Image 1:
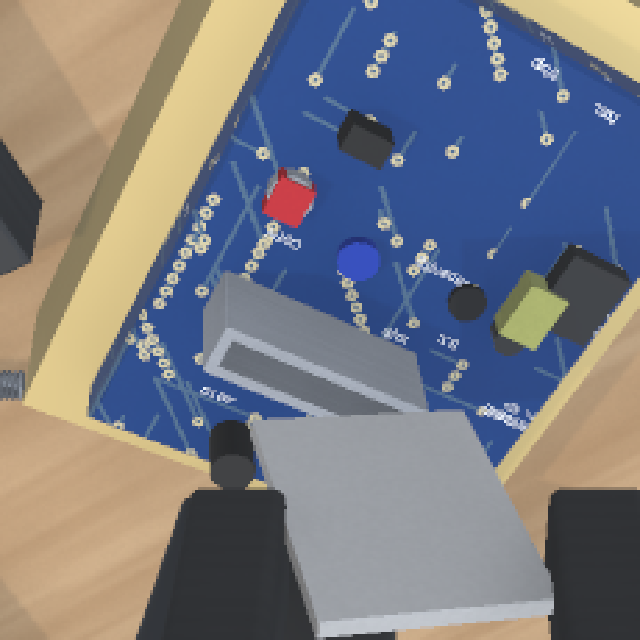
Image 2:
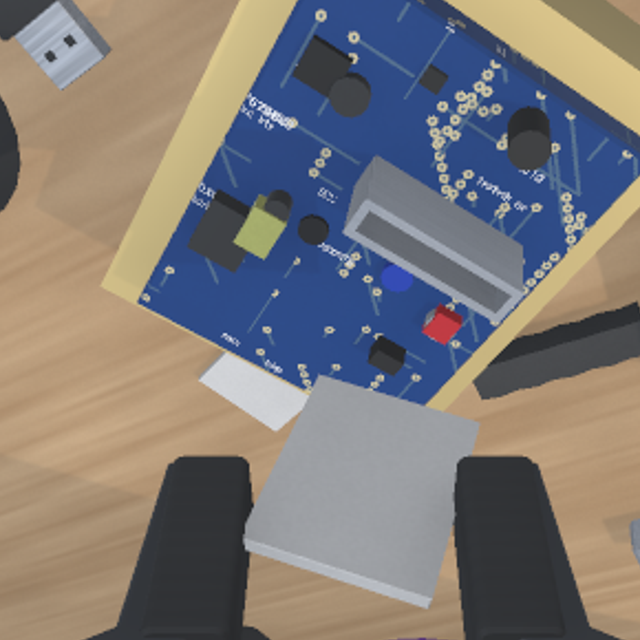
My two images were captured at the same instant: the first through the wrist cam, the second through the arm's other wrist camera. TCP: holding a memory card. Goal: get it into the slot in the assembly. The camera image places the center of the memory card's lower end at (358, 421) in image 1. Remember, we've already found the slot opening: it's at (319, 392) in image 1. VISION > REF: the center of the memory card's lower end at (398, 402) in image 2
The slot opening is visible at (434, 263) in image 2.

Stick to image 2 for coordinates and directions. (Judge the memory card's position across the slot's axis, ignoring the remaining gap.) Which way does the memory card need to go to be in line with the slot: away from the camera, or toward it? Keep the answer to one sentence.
It needs to go toward the camera.
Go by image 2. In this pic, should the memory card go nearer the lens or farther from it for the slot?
Nearer
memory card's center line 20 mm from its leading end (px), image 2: (360, 501)
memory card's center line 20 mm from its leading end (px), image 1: (407, 537)
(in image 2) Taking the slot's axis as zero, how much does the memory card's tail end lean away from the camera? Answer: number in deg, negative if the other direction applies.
0
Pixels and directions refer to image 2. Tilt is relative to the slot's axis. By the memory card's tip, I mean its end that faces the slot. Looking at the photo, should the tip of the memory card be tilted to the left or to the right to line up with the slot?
To the left.
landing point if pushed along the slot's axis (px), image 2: (409, 316)
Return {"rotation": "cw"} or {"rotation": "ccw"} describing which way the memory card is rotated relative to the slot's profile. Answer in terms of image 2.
{"rotation": "ccw"}
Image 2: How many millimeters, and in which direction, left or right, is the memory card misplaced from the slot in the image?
3.0 mm, left
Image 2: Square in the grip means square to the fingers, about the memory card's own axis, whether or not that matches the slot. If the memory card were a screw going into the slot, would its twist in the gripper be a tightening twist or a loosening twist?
It would be a tightening twist of 8 degrees.
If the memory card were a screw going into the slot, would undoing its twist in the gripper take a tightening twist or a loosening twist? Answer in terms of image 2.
It would take a loosening twist of 8 degrees.
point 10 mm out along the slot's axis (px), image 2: (430, 302)
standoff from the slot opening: 20.9 mm
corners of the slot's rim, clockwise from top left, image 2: (369, 210), (511, 296), (495, 313), (355, 230)
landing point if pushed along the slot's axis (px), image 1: (343, 320)
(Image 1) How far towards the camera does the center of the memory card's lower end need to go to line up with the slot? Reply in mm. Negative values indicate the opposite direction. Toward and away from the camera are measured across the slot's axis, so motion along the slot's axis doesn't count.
-9.9
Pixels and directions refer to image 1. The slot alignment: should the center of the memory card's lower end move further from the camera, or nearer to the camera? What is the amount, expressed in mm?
9.9 mm further
